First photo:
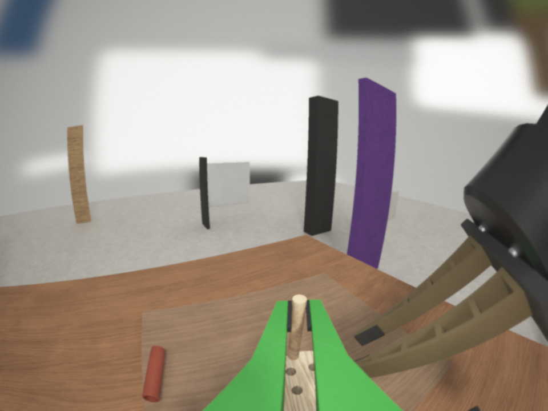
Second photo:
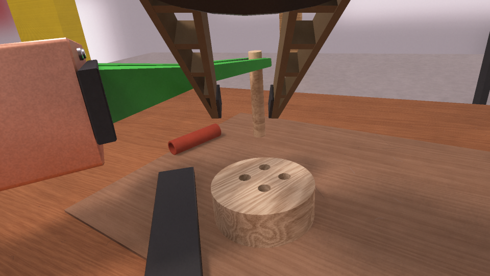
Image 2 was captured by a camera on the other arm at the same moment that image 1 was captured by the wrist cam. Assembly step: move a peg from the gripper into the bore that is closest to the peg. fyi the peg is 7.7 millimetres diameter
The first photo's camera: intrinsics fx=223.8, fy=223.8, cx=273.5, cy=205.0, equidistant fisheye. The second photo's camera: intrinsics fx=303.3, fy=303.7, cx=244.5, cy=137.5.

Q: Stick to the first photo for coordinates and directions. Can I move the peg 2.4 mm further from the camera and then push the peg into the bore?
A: Yes. It's already straight, so go ahead.
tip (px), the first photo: (293, 356)
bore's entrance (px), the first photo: (290, 371)
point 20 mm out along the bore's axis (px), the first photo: (292, 356)
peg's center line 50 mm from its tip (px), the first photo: (299, 301)
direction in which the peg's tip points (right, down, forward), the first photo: [-0.02, 0.97, 0.25]
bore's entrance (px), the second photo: (264, 167)
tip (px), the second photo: (259, 135)
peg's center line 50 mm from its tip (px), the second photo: (255, 54)
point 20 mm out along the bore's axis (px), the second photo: (263, 140)
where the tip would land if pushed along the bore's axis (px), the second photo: (261, 168)
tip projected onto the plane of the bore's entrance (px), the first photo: (290, 374)

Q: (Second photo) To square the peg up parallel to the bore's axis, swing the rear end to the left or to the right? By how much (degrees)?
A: 0°

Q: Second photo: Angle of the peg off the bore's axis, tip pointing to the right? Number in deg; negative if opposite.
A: 0
